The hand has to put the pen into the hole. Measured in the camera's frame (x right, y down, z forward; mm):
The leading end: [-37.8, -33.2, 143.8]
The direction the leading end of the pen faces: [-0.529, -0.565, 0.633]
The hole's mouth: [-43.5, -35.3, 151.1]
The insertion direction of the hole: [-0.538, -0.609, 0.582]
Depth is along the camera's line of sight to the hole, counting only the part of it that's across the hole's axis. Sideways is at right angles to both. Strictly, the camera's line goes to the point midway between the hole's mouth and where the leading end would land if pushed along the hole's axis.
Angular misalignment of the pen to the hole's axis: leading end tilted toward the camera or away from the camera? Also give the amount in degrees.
4° away

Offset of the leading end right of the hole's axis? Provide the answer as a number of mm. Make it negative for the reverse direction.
2.6

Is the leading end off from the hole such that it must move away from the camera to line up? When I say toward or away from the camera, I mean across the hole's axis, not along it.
Yes
